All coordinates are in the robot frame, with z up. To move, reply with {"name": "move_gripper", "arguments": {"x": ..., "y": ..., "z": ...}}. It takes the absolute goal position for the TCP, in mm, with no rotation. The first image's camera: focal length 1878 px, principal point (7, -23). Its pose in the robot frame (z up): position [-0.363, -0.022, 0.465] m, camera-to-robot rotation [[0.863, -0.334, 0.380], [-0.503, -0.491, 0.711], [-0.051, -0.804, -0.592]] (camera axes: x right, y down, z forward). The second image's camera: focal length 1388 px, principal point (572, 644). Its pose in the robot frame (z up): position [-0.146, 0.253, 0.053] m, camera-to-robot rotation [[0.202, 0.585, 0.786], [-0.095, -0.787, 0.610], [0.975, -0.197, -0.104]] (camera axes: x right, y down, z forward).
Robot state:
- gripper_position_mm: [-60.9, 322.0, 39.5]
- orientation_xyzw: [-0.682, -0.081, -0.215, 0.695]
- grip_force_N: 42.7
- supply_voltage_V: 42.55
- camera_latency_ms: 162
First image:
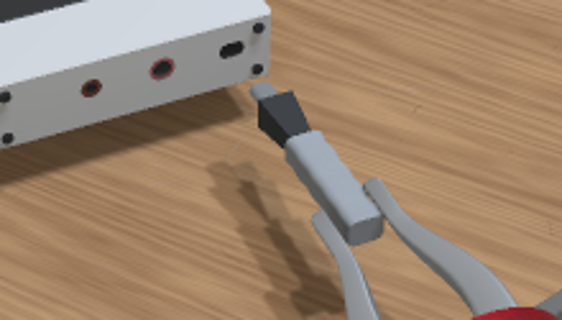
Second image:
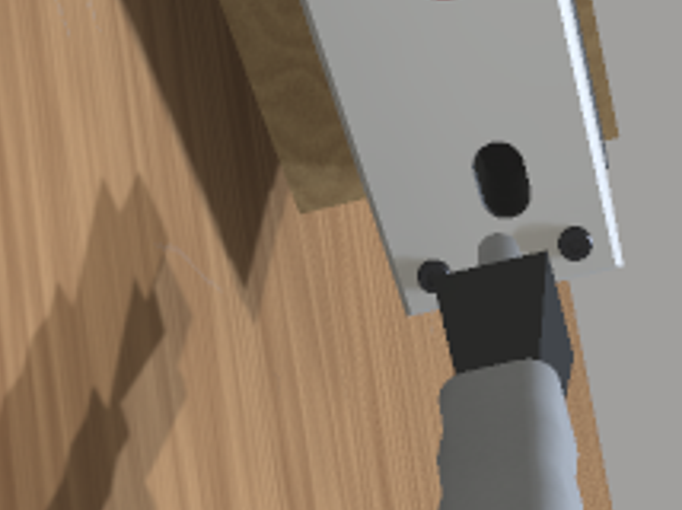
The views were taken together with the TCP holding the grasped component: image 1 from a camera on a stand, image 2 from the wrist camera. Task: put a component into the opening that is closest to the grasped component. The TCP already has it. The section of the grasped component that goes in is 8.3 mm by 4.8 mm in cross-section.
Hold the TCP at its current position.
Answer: {"name": "move_gripper", "arguments": {"x": -60.9, "y": 322.0, "z": 39.5}}
